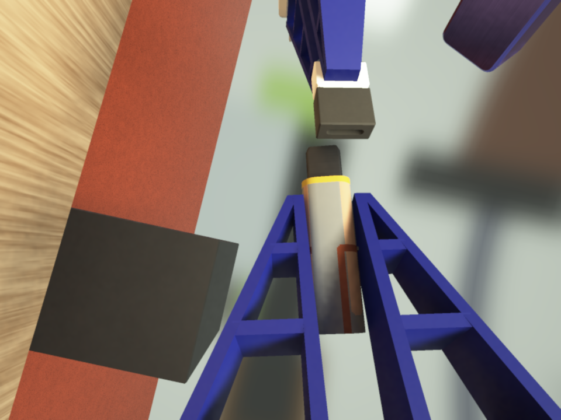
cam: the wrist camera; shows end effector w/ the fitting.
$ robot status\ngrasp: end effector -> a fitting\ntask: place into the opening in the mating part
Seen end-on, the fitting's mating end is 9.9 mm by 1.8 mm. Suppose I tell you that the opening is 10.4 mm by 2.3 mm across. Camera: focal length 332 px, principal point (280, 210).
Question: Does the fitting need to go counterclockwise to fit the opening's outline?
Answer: No
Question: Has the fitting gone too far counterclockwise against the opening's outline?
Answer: Yes
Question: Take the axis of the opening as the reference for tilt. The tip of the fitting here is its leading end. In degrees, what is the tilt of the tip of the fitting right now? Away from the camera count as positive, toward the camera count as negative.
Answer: -6°
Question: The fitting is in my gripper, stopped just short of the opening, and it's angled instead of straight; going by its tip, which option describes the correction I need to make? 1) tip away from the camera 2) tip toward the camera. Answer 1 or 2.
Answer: 1
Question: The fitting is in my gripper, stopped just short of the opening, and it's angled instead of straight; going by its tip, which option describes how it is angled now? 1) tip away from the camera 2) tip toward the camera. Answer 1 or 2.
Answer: 2
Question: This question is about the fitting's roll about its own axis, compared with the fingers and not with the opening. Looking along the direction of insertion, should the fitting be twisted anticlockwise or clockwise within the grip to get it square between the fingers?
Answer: clockwise
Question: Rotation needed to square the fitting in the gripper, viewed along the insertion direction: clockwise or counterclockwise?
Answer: Clockwise
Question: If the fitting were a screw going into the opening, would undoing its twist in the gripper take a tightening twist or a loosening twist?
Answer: It would take a tightening twist of 6 degrees.
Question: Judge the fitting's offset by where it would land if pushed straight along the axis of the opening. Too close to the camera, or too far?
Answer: Too far.
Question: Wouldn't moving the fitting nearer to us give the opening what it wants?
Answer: Yes
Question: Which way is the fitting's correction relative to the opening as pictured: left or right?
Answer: Right
